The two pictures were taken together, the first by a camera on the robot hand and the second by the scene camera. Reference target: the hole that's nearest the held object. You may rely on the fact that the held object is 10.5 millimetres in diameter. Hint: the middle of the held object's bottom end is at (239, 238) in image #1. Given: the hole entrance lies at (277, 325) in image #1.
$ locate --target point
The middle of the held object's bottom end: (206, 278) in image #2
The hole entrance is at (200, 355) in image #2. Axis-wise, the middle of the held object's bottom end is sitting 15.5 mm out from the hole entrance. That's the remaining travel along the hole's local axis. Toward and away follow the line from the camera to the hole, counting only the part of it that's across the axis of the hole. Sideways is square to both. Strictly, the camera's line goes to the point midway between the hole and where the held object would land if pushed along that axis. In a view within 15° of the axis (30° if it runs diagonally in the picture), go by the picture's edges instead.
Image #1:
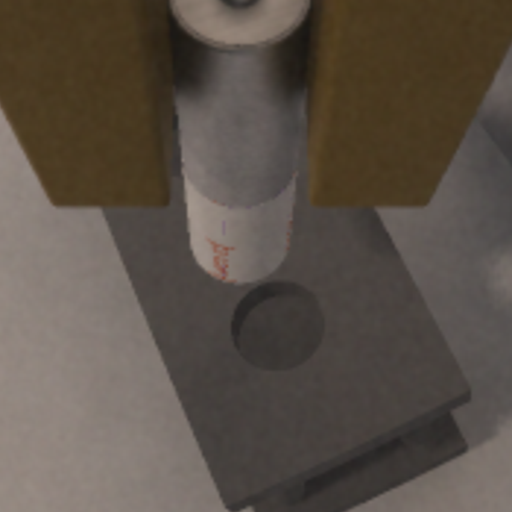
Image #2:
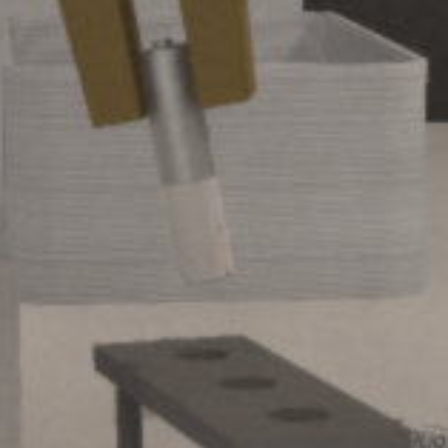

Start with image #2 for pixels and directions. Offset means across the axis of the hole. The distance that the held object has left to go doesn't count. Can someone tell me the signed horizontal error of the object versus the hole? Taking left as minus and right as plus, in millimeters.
+1.2 mm
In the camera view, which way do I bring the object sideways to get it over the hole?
To the left
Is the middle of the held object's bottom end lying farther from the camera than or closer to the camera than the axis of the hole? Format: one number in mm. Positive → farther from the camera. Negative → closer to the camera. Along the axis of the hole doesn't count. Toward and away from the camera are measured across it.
-4.8
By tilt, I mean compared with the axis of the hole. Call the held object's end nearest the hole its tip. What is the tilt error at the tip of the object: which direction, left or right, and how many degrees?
Right, 10°
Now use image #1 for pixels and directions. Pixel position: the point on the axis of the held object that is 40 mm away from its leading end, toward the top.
(239, 21)
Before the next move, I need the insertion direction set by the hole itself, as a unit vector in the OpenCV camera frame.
[0.18, 0.46, 0.87]
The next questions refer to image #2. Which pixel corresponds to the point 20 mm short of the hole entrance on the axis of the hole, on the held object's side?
(200, 250)
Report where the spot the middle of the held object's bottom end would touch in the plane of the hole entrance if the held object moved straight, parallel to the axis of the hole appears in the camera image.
(207, 359)
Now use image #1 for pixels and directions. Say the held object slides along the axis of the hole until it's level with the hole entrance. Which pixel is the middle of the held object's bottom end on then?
(263, 288)
